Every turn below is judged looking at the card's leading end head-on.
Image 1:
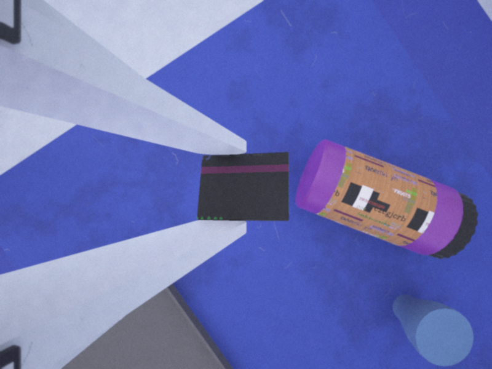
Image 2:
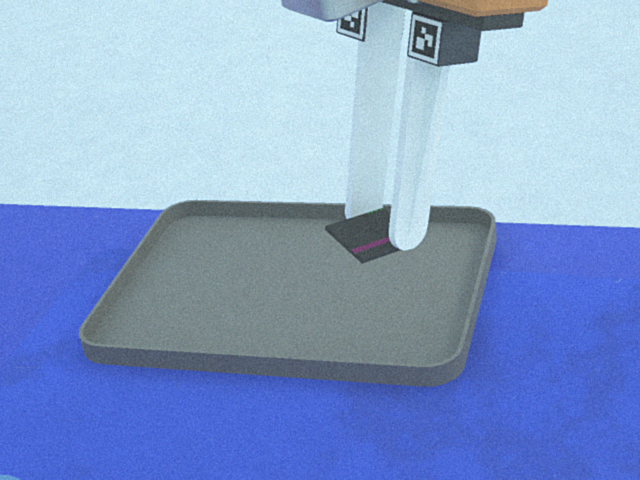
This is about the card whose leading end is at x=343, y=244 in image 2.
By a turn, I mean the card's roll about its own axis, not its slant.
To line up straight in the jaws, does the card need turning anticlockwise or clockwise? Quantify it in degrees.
anticlockwise, 16°
